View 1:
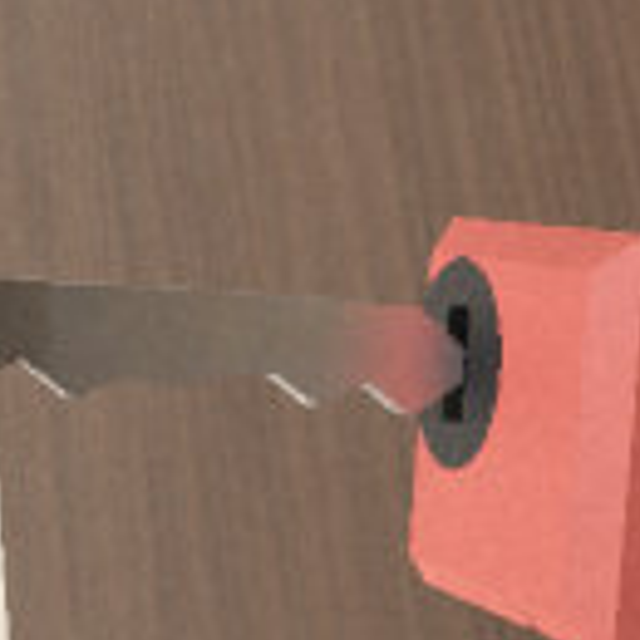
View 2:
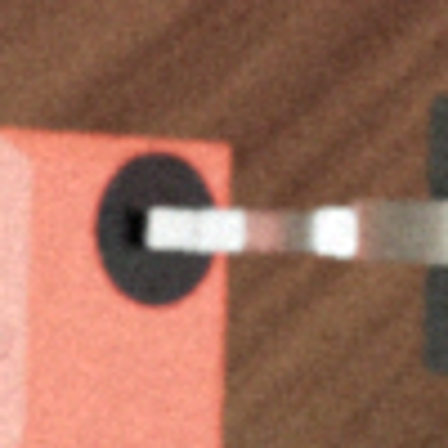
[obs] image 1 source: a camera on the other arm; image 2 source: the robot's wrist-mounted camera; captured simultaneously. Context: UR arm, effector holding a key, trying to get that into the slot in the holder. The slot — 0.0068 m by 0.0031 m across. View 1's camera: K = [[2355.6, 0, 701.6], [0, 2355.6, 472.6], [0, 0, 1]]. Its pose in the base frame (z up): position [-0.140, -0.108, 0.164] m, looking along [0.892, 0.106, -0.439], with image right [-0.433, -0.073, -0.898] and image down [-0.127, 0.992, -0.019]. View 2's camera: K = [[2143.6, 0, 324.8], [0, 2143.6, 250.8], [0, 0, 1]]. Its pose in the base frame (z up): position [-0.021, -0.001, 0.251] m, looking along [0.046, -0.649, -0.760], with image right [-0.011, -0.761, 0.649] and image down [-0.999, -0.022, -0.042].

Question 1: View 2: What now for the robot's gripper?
It's lined up and straight, so slide it straight in.
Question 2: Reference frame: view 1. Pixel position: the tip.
[454, 363]
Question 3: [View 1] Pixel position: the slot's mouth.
[456, 363]
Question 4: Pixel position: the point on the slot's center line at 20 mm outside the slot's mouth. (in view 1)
[111, 344]
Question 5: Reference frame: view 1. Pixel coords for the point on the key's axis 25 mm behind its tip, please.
[13, 339]
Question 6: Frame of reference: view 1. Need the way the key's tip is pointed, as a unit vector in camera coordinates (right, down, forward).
[0.87, 0.03, 0.49]
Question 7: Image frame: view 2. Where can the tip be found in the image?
[159, 229]
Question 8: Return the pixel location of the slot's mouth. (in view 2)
[158, 229]
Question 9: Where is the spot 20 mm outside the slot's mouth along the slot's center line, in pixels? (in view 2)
[330, 232]
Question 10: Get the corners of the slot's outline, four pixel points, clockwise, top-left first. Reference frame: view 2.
[123, 208], [193, 211], [192, 250], [122, 248]
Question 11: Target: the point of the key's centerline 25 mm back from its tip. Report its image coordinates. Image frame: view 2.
[380, 233]
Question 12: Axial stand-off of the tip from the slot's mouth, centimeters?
0.0 cm
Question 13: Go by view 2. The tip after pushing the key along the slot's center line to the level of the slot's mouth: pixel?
[158, 229]
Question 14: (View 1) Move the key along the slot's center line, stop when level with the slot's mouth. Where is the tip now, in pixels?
[456, 363]
